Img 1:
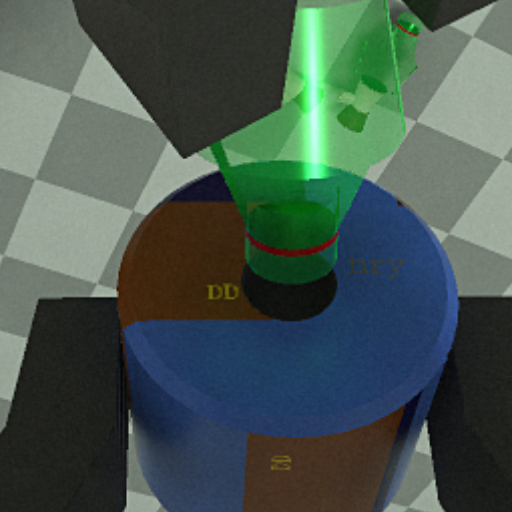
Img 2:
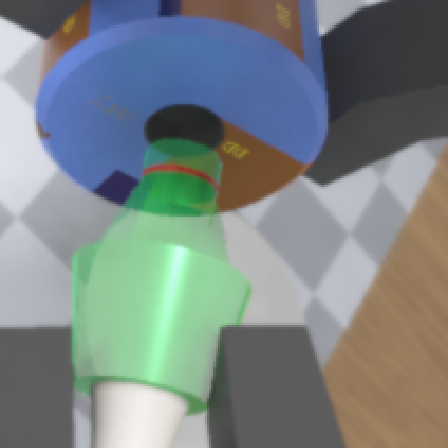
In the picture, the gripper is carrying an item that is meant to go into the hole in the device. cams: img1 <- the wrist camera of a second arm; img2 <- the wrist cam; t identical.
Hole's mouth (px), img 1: [289, 281]
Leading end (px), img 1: [291, 258]
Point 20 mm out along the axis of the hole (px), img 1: [302, 151]
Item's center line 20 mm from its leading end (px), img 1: [293, 82]
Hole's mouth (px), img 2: [184, 131]
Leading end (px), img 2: [184, 155]
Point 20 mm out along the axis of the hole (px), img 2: [182, 262]
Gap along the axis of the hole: 0.004 m
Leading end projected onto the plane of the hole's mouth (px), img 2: [184, 131]
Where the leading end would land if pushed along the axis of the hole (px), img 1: [289, 281]
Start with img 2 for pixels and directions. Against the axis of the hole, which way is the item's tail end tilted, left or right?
Left
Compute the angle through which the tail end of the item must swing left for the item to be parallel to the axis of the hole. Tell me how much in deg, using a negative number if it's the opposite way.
-9
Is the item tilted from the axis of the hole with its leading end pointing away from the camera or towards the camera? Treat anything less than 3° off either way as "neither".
Towards
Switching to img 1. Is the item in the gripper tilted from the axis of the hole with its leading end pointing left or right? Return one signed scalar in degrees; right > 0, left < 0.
4
